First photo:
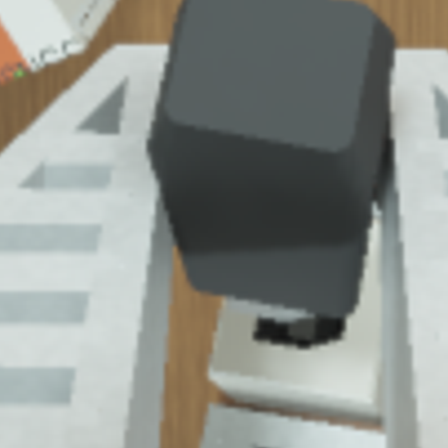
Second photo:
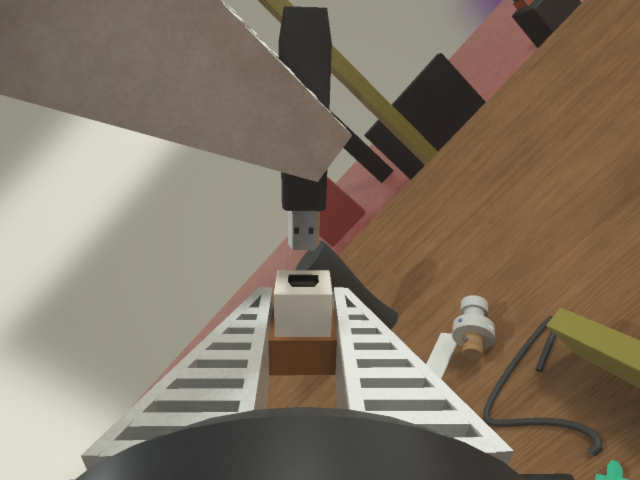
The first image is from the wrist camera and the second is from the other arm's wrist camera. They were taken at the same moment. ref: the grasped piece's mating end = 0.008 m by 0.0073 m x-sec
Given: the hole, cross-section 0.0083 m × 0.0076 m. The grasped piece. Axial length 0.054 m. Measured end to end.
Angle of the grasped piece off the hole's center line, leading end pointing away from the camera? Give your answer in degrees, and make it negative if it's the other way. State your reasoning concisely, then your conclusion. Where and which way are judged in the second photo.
If it were straight, the grasped piece would be seen about 69° from end-on
It's seen about 60° from end-on
Its rear end leans 69 - 60 = 9° towards the camera, so its leading end points away from the camera
So: 9
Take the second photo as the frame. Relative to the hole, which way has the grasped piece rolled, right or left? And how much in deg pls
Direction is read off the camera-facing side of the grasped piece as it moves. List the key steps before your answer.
Across its leading end, its midline runs from [288, 243] to [319, 243]
Matched to the hole, that would run from [288, 243] to [319, 243]
So it's rolled about 0°
So: 0 degrees
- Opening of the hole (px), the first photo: [305, 297]
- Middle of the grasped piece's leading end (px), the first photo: [285, 268]
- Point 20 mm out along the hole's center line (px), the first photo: [264, 239]
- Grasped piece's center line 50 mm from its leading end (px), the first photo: [272, 81]
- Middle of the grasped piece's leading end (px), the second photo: [303, 243]
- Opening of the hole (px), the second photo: [303, 280]
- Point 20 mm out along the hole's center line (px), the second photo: [304, 208]
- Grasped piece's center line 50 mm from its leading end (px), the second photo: [305, 27]
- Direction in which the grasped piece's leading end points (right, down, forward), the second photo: [-0.03, 0.87, 0.48]
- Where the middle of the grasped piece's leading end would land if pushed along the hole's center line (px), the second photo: [303, 280]
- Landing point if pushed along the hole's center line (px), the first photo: [306, 297]
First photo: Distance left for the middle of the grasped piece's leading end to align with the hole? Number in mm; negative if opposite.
0.0
